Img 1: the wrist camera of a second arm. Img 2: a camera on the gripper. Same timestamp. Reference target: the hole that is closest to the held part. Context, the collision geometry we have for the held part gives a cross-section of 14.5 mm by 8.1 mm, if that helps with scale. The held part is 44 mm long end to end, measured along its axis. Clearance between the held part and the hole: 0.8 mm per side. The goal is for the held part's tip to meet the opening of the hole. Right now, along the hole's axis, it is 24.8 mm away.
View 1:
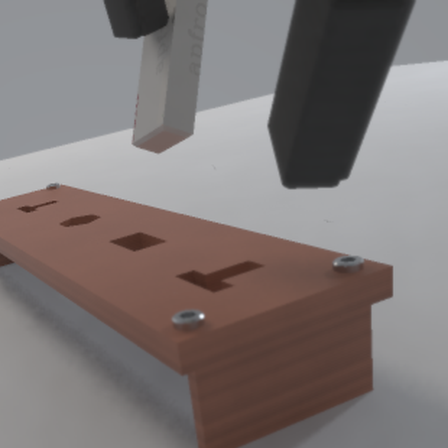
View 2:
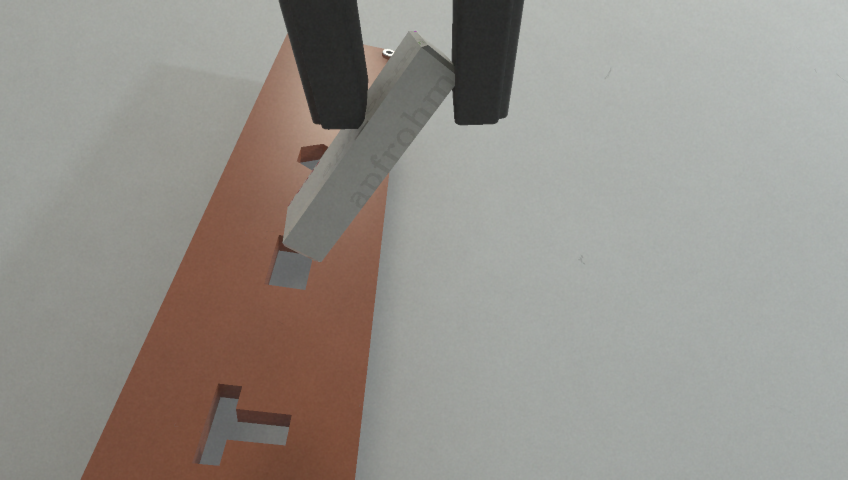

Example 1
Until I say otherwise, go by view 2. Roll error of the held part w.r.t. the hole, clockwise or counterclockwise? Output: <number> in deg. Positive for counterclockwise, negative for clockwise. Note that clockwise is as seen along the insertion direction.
3
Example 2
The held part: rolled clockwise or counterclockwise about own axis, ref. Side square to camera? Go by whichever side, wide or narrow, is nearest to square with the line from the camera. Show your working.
Across its leading end, its midline runs from (287, 228) to (315, 243)
Square to the camera, that would run from (287, 226) to (314, 245)
So it's rolled about 15° counterclockwise
Answer: Counterclockwise
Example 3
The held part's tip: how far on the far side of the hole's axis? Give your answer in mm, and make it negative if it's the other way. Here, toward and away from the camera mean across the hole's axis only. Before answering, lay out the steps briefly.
View 2: leading end at (301, 236), hole at (291, 261)
View 1: leading end at (161, 142), hole at (137, 241)
Let g be the gap along the axis, d the offset away from view 2's camera, and s the offset to the right in view 2
s ≈ 1.9 mm
In view 2 it looks 5.0 mm out along the axis: 0.64 g + 0.77 d - 0.01 s = 5.0
In view 1 it looks 21.4 mm out along the axis: 0.97 g + 0.21 d + 0.14 s = 21.4
Solving: g = 24.8 mm, d = -14.1 mm
Answer: -14.1
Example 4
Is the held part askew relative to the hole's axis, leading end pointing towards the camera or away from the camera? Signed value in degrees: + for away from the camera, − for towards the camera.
-16
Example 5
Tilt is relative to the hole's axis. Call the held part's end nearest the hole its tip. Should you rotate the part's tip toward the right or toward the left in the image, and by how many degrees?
Toward the right, 29°
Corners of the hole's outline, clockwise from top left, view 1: (108, 241), (139, 232), (168, 241), (134, 251)
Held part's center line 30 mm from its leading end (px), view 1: (174, 19)
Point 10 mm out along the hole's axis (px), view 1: (130, 203)
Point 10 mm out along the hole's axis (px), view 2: (292, 234)
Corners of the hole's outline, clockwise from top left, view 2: (278, 234), (316, 240), (305, 289), (263, 284)
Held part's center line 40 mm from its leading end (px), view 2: (423, 66)
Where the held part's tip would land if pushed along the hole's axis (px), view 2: (298, 307)
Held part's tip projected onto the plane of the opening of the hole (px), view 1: (176, 245)
